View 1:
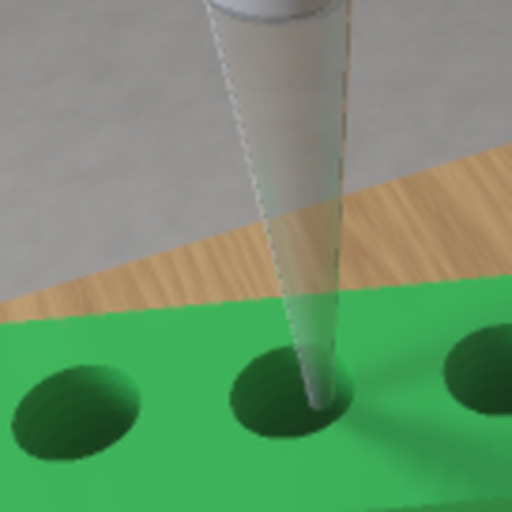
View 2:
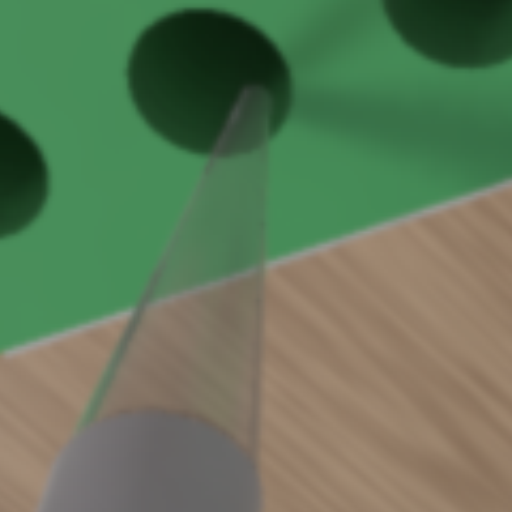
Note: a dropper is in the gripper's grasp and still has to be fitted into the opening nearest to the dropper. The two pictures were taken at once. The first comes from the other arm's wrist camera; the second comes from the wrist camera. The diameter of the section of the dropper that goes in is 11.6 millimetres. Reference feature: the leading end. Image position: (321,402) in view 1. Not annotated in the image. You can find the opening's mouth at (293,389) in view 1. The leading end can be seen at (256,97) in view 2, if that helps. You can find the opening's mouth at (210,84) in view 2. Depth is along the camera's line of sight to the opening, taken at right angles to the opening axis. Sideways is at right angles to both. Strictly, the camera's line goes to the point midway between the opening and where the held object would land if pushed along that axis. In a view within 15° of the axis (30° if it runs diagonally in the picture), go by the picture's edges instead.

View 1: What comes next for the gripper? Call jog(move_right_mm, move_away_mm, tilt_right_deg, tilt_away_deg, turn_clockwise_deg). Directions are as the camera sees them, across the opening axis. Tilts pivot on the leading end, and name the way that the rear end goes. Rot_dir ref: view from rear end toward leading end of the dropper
jog(-2.6, 3.0, -5, 3, 0)
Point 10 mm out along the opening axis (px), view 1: (276,326)
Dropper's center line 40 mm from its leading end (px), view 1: (291,104)
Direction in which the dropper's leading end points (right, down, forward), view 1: [-0.06, 0.67, 0.74]
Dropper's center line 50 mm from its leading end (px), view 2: (163,467)
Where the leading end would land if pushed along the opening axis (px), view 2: (256,96)
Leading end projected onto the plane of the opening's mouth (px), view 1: (321,403)
